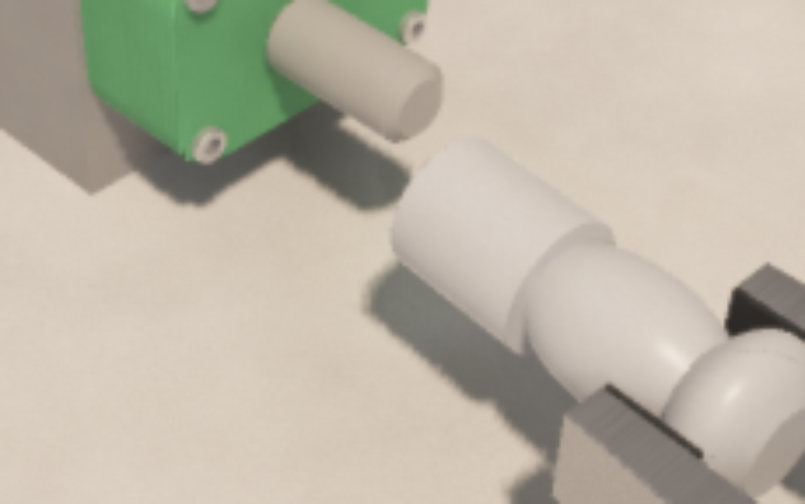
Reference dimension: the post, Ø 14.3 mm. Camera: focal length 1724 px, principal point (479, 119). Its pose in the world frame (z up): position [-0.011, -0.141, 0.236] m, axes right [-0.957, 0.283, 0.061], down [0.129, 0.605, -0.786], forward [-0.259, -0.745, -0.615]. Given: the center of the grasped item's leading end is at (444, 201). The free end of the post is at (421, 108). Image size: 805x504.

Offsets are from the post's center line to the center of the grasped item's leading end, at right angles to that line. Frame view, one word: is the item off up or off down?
down
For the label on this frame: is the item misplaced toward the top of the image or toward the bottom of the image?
Bottom
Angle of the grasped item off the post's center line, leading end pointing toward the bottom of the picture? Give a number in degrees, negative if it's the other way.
-3.6
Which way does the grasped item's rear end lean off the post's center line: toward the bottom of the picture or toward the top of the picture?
down
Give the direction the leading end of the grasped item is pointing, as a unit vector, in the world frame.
[0.46, -0.89, 0.01]
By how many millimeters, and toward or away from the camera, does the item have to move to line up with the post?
6.7 mm away from the camera.
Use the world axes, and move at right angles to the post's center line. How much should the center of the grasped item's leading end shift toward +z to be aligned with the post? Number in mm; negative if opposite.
2.1
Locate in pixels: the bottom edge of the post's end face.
(404, 135)
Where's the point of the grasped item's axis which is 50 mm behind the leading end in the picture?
(699, 391)
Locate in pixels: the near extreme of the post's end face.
(407, 98)
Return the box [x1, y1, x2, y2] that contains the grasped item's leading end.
[389, 136, 498, 264]
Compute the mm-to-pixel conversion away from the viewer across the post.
3.3
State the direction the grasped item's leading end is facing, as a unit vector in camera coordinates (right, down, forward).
[-0.69, -0.48, 0.54]
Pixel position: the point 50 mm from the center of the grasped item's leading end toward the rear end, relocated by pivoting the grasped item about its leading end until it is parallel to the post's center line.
(717, 375)
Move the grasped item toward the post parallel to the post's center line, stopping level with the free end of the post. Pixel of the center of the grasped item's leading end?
(367, 152)
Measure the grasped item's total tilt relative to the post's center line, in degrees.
4.5°
